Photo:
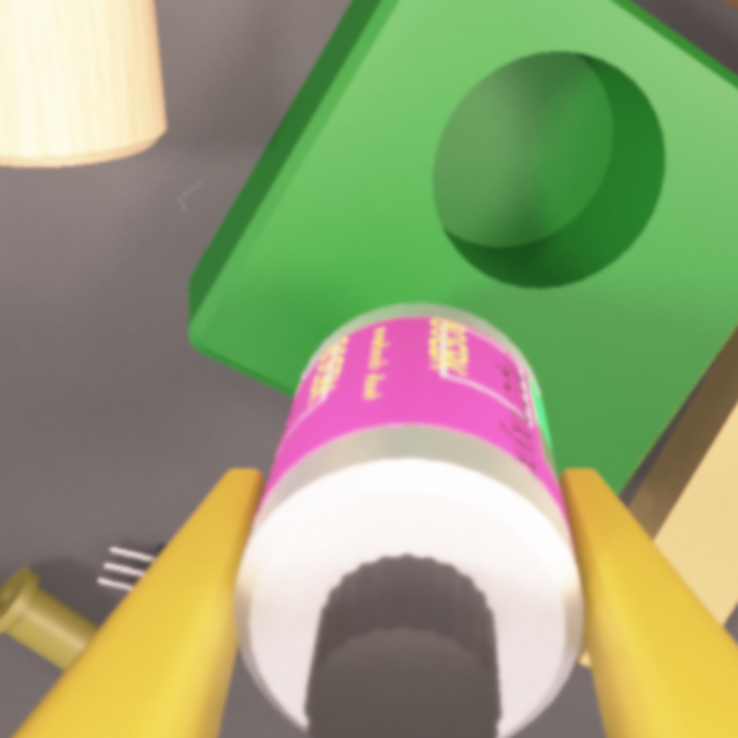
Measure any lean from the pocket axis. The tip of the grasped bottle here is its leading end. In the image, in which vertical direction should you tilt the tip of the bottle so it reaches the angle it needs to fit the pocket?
Up
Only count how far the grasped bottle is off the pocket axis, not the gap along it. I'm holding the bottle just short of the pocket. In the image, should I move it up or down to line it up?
up
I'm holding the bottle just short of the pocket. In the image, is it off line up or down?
down
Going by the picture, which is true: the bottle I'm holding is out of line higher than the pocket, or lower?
lower
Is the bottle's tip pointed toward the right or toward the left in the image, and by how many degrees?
Toward the right, 12.8°
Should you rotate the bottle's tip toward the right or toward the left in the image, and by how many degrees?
Toward the left, 12.8°
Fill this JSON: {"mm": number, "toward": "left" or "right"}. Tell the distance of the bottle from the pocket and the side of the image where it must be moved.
{"mm": 25.0, "toward": "right"}
